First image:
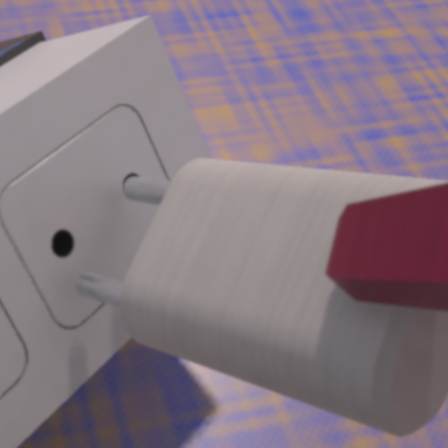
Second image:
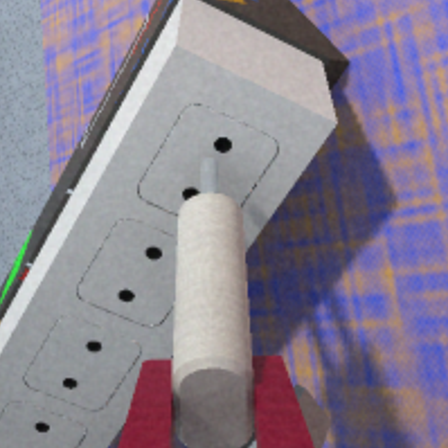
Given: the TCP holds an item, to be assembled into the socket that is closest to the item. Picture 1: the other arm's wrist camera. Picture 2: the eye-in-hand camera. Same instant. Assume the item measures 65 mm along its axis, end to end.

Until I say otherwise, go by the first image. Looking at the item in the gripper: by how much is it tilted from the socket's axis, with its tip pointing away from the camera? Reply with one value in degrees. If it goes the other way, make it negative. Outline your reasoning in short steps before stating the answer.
If it were straight, the item would be seen about 39° from end-on
It's seen about 39° from end-on
Its rear end leans 39 - 39 = 0°
Answer: 0
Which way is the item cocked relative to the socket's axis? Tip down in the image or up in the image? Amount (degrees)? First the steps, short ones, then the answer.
Tip at (108, 235)
30 mm back along its center line: (231, 262)
If it were straight, that would be at (235, 241)
The difference has a component of 21.3 px down in the image
At about 6.73 px/mm, that's 21.3 / 6.73 = 3.2 mm
Its rear end leans asin(3.2 / 30) = 6° that way, so its tip points up in the image
Answer: up, 6°
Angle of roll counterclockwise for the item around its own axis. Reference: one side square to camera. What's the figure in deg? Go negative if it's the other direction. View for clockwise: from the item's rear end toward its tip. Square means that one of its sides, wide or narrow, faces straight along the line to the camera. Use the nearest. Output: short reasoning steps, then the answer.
Across its tip, its midline runs from (78, 294) to (136, 178)
Square to the camera, that would run from (93, 300) to (122, 171)
So it's rolled about 17° clockwise
Answer: -17
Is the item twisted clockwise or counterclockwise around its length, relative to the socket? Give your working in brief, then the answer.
Across its tip, its midline runs from (78, 294) to (136, 178)
Matched to the socket, that would run from (60, 273) to (152, 200)
So it's rolled about 29° counterclockwise
Answer: counterclockwise
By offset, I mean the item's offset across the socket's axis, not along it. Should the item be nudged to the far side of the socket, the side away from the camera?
Yes
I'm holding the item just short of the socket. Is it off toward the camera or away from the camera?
It's off toward the camera.
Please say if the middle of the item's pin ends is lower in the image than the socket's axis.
yes
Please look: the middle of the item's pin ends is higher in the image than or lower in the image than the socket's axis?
lower
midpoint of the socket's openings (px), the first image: (99, 214)
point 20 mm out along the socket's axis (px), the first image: (176, 215)
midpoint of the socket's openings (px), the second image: (206, 170)
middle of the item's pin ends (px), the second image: (210, 188)
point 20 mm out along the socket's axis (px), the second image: (204, 216)
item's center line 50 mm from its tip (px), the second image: (212, 348)
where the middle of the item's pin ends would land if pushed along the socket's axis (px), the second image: (211, 181)
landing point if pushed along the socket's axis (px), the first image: (95, 235)
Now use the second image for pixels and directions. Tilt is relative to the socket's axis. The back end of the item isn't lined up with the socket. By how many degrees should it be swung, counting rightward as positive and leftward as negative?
-2°
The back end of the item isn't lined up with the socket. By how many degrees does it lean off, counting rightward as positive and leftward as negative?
+2°
